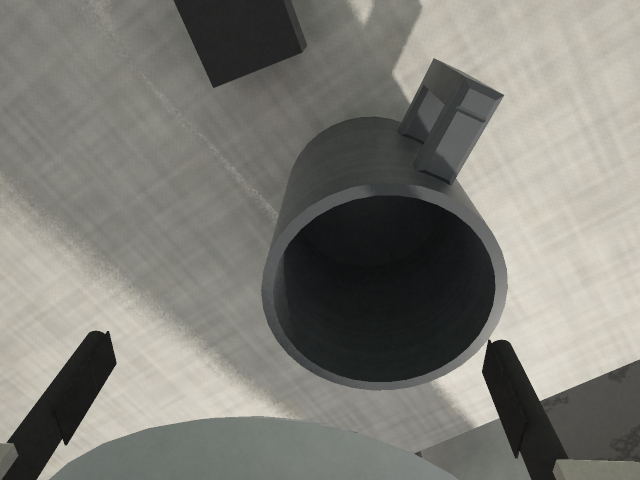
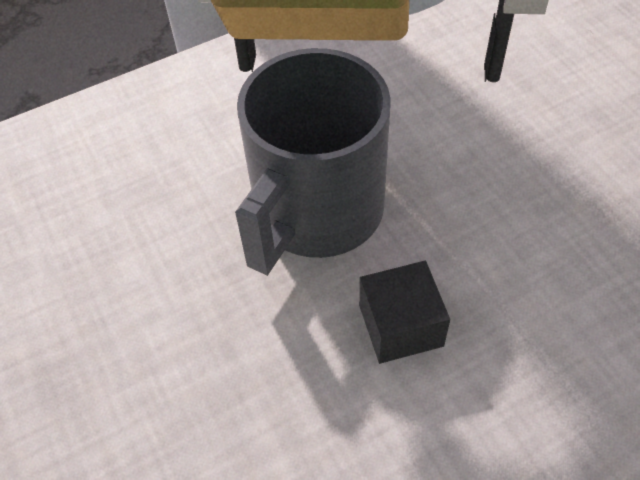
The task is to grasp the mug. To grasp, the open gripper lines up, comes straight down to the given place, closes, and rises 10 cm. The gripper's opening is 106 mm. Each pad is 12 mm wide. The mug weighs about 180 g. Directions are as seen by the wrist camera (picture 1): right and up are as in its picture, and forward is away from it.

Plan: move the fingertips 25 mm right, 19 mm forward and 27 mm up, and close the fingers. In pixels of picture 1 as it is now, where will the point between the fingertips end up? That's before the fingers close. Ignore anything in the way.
(377, 254)

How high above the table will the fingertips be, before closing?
63 mm

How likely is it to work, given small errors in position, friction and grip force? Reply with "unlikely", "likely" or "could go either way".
likely
